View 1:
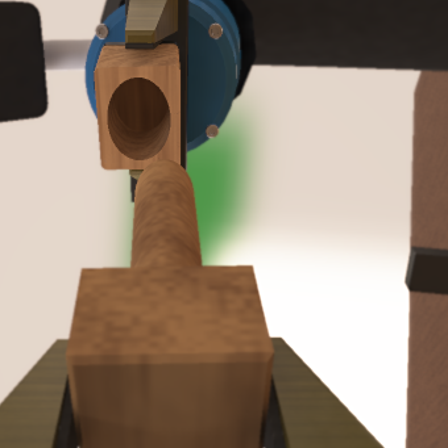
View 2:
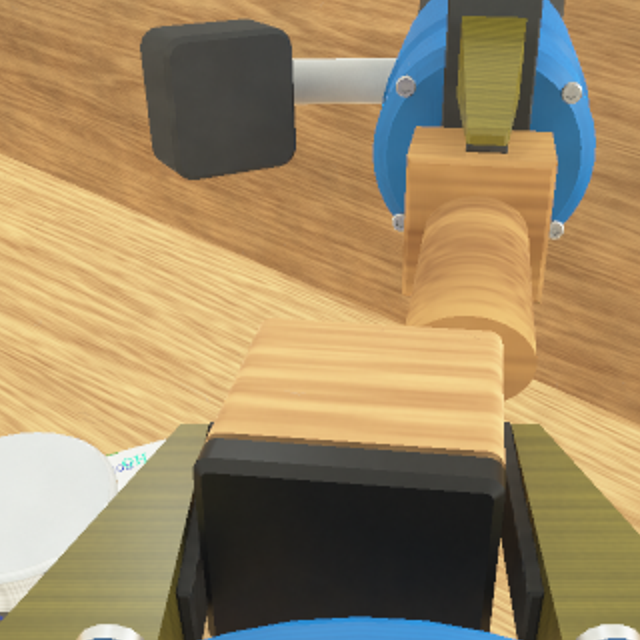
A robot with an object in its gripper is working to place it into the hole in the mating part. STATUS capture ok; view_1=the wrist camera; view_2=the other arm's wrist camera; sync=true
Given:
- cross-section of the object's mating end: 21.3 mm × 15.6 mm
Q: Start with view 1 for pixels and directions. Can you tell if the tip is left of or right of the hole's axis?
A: Right

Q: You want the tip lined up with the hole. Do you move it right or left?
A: Left

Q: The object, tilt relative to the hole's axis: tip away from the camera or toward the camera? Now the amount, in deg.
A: 0°

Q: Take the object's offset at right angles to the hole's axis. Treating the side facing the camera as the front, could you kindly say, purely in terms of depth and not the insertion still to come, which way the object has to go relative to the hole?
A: Toward the front

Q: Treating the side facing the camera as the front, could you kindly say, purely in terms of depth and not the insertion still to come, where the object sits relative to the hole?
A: Behind it
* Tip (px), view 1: (164, 198)
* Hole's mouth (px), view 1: (138, 120)
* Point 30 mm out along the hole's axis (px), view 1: (135, 158)
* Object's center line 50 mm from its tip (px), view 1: (167, 305)
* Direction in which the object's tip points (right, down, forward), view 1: [0.00, -0.59, 0.81]
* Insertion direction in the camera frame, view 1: [0.01, -0.59, 0.81]
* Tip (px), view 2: (467, 362)
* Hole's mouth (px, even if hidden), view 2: (377, 410)
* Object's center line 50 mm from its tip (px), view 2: (474, 249)
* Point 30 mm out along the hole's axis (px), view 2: (397, 312)
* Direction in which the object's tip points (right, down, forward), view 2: [-0.12, 0.53, -0.84]
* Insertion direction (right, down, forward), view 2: [-0.11, 0.54, -0.83]
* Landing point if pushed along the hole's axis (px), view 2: (462, 464)
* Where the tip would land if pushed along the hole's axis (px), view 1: (164, 157)
